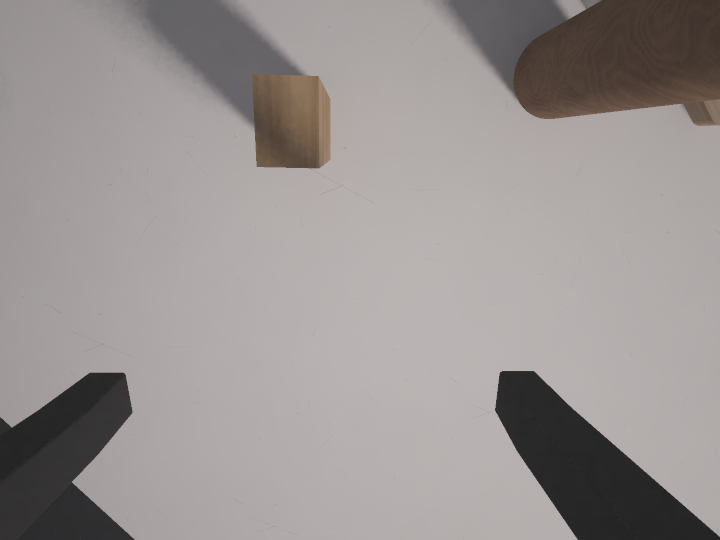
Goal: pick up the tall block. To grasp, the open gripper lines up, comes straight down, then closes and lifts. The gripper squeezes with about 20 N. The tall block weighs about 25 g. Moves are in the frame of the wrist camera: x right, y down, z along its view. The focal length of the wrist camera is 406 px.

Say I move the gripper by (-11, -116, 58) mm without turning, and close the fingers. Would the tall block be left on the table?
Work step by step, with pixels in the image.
Open fingertips: (183, 65) and (422, 68)
Their height above the table: 27 mm
Way in: clear.
Between the pads: nothing. They close 3 mm to the side of it.
Answer: Yes
